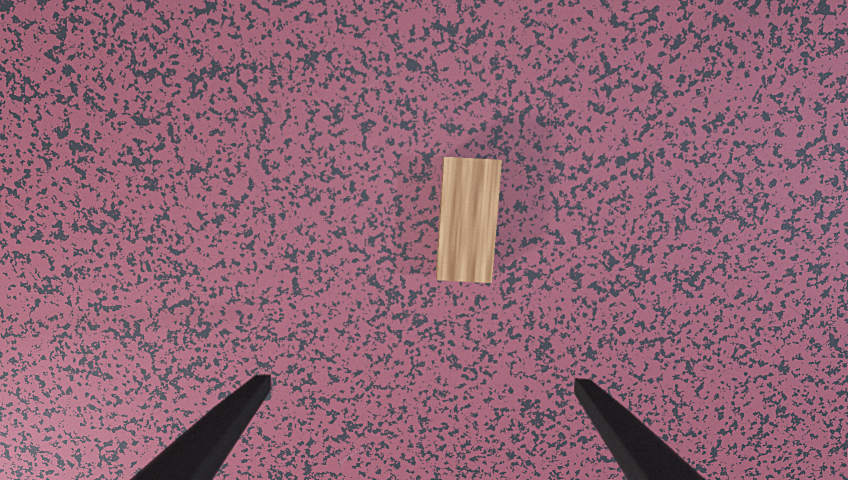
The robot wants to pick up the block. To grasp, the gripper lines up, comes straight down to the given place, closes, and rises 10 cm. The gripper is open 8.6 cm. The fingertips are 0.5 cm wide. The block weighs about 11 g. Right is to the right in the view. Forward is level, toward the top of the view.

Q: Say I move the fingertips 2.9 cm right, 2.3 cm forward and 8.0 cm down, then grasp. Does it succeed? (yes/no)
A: yes

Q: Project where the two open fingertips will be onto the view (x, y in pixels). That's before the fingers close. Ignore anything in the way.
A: (391, 248) and (585, 250)

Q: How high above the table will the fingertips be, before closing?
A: 0.8 cm
